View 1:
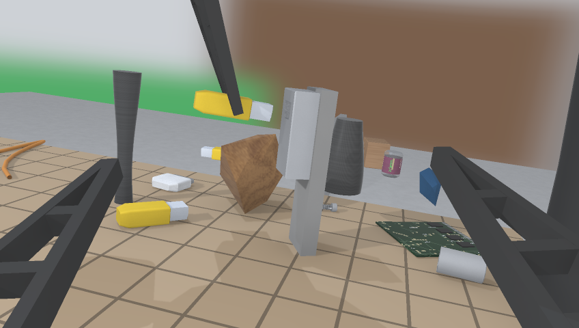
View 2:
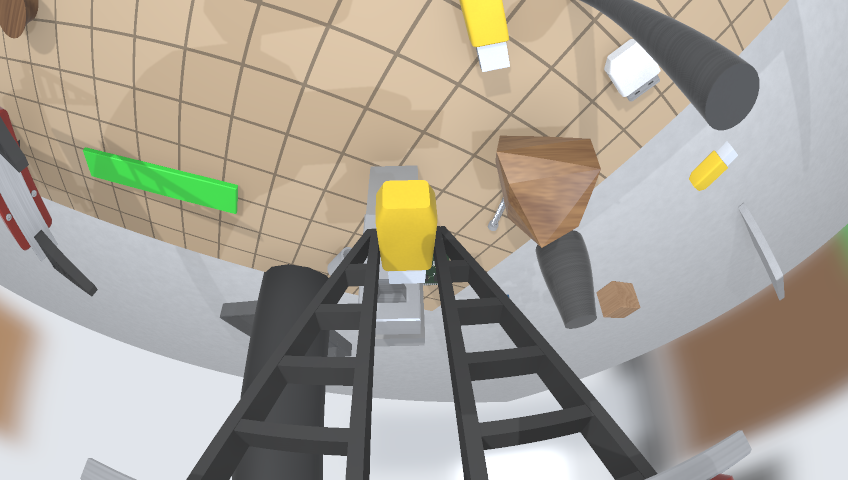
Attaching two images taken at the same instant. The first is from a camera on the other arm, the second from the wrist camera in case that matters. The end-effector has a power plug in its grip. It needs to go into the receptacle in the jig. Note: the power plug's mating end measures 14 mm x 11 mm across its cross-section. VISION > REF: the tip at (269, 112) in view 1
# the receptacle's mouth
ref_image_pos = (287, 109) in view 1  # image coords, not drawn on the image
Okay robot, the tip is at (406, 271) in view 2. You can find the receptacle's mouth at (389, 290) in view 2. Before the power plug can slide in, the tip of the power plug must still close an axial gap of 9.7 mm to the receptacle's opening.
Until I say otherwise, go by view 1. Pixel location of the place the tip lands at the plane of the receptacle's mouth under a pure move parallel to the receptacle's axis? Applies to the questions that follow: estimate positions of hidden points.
(283, 113)

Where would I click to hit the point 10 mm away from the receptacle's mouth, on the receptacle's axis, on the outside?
(272, 108)

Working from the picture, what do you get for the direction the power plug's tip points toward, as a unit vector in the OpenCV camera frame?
[0.95, 0.13, 0.29]

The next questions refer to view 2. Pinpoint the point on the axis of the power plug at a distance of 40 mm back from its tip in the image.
(406, 213)

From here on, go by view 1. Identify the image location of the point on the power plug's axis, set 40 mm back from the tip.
(209, 102)

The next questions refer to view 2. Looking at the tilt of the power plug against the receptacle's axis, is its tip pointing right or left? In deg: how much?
left, 1°

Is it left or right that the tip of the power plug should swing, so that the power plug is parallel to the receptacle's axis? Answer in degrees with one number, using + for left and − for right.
-1

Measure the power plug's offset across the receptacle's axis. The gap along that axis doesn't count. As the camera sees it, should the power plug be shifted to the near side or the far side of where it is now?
the near side

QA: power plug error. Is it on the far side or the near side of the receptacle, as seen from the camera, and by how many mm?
Far side, 3.0 mm

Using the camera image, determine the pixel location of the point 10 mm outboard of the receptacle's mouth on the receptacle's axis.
(387, 279)

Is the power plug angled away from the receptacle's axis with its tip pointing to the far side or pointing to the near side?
far side

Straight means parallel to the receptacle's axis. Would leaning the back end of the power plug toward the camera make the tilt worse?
Yes

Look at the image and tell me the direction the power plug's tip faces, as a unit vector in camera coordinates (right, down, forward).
[-0.02, 0.52, 0.85]

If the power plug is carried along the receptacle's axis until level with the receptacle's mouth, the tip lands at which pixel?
(407, 282)

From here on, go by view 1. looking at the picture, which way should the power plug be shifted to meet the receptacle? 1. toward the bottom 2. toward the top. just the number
2

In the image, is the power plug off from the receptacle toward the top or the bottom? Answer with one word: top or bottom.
bottom

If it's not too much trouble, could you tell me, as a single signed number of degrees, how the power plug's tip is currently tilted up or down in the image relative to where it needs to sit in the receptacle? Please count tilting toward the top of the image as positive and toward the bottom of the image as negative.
-5°

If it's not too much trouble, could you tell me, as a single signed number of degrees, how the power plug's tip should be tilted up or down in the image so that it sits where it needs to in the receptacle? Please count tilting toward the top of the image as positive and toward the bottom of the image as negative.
+5°
